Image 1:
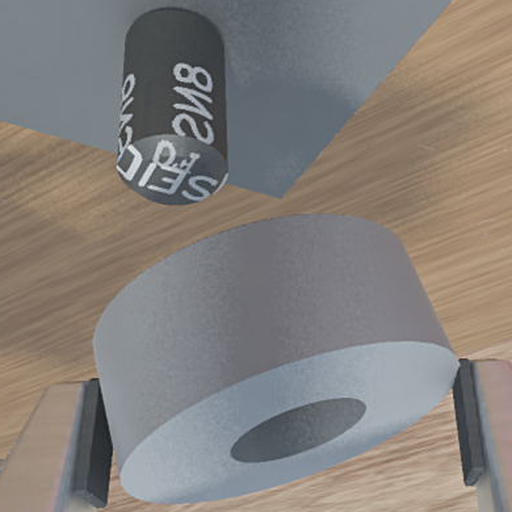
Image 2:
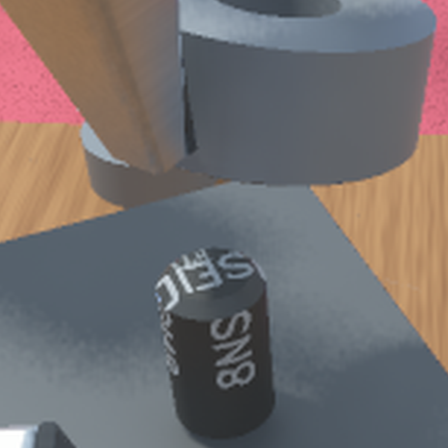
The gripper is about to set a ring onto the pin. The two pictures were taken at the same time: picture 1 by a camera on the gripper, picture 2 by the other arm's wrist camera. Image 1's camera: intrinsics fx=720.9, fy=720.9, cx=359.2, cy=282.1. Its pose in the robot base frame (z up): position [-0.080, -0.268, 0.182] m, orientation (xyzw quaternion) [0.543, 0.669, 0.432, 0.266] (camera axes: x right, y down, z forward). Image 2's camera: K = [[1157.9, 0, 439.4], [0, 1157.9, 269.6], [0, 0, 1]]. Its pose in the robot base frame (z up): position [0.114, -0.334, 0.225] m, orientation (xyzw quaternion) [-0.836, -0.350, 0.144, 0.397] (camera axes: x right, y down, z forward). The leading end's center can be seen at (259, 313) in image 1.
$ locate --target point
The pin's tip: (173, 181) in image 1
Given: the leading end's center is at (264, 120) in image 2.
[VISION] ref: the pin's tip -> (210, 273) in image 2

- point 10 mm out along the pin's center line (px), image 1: (172, 240)
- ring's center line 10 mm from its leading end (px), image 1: (282, 379)
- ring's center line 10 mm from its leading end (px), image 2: (270, 50)
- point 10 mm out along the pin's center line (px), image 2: (203, 217)
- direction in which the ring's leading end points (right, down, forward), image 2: [-0.16, 0.87, 0.46]
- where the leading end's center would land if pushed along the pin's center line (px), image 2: (272, 239)
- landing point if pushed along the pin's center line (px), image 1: (253, 188)
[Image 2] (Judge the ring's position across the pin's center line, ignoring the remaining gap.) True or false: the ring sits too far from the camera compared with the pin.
True
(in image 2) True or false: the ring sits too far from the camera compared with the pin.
True
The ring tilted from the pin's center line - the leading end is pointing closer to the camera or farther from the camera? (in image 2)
closer
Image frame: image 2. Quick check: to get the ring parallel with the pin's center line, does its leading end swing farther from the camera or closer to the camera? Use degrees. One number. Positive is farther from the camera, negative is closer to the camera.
10.6
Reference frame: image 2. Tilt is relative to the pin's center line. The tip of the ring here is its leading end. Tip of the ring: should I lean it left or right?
Right.
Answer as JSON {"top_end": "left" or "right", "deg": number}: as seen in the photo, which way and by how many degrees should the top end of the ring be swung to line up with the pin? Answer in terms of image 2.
{"top_end": "left", "deg": 9.0}
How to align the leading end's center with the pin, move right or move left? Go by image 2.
left
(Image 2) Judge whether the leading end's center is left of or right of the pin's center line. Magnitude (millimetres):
9 mm right
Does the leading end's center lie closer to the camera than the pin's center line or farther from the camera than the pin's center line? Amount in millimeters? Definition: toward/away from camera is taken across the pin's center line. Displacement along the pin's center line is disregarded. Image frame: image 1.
1 mm farther
